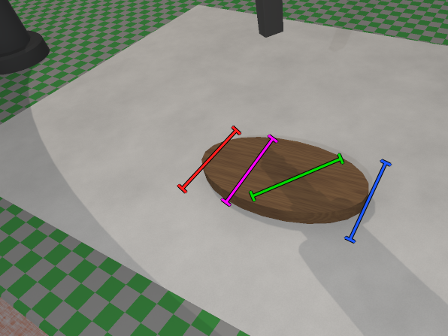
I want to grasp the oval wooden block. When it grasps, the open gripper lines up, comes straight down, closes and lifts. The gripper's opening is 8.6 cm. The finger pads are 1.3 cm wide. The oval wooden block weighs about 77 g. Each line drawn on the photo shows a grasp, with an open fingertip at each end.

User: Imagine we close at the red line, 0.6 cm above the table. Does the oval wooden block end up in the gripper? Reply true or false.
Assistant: false
